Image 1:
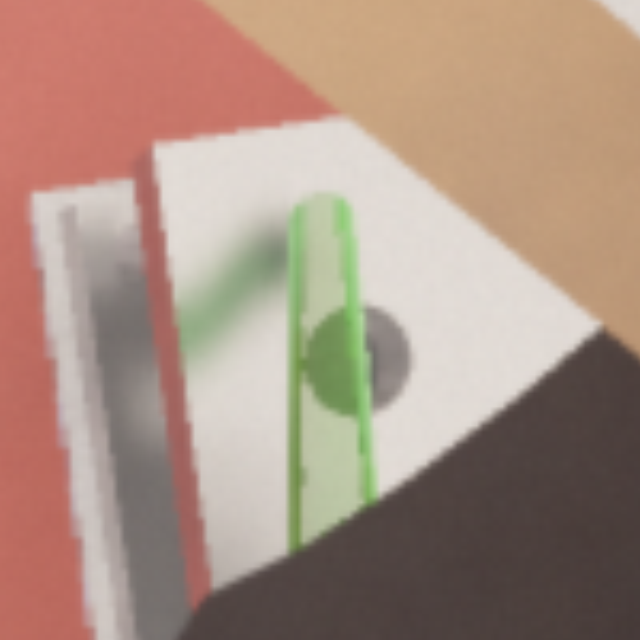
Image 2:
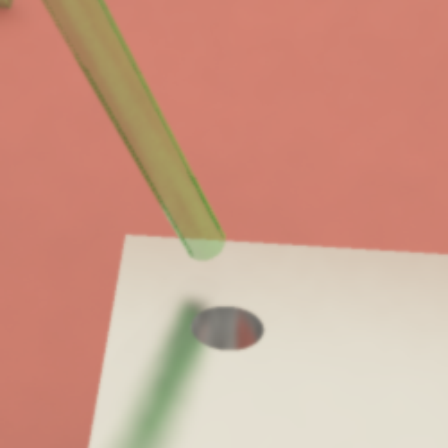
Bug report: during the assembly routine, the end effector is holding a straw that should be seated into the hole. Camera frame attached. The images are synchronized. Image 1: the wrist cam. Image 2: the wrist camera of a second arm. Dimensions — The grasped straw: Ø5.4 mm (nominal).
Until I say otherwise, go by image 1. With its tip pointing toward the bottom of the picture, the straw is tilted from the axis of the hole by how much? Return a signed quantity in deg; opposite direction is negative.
-19
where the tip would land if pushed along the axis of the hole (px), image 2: (203,276)
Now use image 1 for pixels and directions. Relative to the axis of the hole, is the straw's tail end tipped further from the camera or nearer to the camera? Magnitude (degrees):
24 degrees nearer
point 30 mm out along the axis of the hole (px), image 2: (247,109)
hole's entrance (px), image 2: (227,327)
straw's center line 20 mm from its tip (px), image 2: (155,150)
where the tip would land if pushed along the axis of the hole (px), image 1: (300,234)
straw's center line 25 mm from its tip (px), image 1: (325,334)
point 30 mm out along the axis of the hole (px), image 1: (505,327)
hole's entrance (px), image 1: (358,361)
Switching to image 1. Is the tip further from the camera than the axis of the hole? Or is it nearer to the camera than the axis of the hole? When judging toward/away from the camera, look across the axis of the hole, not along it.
nearer
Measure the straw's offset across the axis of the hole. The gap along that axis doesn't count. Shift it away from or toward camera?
Away
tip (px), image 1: (320,225)
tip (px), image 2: (205,243)
